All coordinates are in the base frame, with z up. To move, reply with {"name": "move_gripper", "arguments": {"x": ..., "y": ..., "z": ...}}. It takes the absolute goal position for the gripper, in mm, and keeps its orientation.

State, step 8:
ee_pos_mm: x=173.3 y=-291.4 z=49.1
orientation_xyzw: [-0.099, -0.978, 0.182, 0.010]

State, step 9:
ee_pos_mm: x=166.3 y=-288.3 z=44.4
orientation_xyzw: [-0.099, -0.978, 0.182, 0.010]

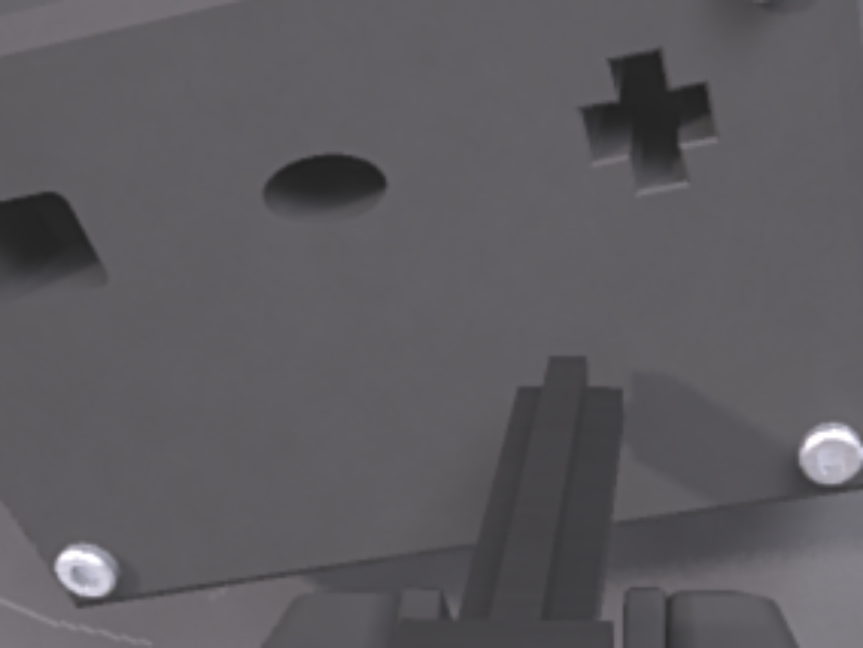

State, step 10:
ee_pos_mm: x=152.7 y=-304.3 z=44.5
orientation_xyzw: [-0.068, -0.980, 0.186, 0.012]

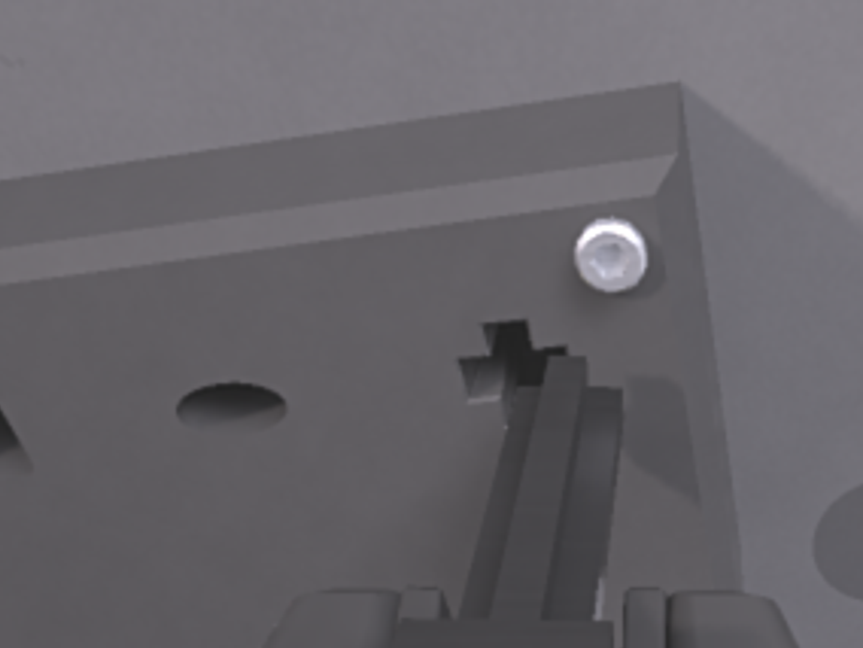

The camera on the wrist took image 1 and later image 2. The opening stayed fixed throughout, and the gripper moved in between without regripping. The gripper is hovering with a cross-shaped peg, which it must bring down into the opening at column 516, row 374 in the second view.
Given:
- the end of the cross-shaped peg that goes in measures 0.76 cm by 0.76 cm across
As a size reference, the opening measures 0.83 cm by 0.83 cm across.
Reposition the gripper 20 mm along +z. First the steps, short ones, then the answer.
Now at x=152.7 y=-304.3 z=44.5
Move by x=0.0 y=0.0 z=20.0
x: 152.7 + 0.0 = 152.7
y: -304.3 + 0.0 = -304.3
z: 44.5 + 20.0 = 64.5
=> {"name": "move_gripper", "arguments": {"x": 152.7, "y": -304.3, "z": 64.5}}
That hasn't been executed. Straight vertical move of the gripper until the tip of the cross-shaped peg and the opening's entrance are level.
{"name": "move_gripper", "arguments": {"x": 152.7, "y": -304.3, "z": 40.1}}
